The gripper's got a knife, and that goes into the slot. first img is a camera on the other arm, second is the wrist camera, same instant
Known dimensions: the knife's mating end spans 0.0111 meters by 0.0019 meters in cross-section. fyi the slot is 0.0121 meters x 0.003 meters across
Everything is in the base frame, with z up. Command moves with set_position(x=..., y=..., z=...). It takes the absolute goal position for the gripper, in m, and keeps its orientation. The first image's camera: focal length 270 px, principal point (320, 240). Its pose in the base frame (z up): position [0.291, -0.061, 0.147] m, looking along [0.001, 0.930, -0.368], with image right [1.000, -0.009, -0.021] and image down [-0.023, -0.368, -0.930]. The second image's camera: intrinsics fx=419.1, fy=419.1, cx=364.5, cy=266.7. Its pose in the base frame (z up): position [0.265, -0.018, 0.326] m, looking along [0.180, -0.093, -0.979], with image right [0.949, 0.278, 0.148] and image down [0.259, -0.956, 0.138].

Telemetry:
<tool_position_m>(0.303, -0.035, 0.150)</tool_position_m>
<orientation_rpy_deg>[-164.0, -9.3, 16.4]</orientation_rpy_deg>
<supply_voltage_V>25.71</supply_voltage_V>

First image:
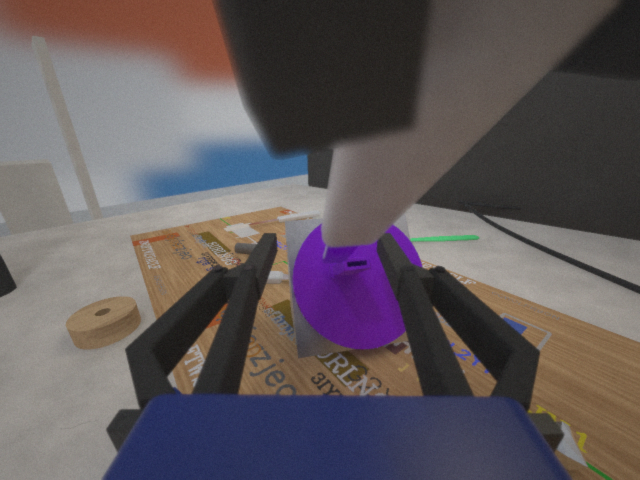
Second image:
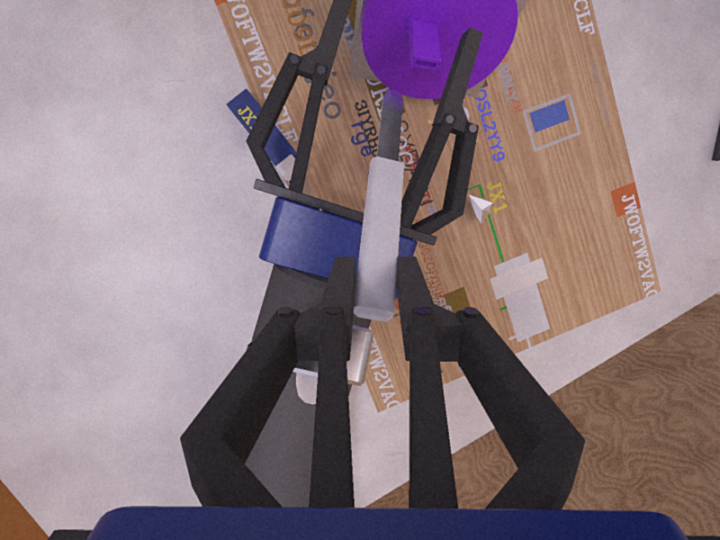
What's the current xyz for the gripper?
(0.303, -0.035, 0.150)

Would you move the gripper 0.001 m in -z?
set_position(x=0.303, y=-0.035, z=0.149)
